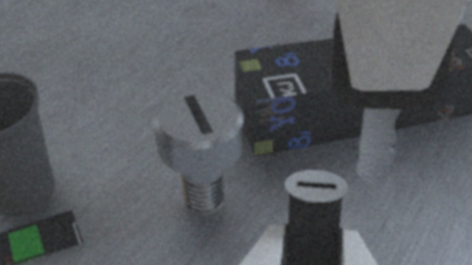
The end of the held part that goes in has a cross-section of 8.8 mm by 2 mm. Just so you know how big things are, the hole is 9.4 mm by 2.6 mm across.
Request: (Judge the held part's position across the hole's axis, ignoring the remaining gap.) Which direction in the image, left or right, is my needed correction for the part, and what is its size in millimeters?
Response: Left, 13 mm

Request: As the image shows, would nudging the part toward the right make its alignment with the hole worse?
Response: Yes

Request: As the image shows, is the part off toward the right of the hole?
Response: Yes

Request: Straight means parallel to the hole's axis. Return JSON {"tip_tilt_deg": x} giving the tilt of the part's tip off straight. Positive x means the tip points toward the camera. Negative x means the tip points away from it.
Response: {"tip_tilt_deg": -8.4}
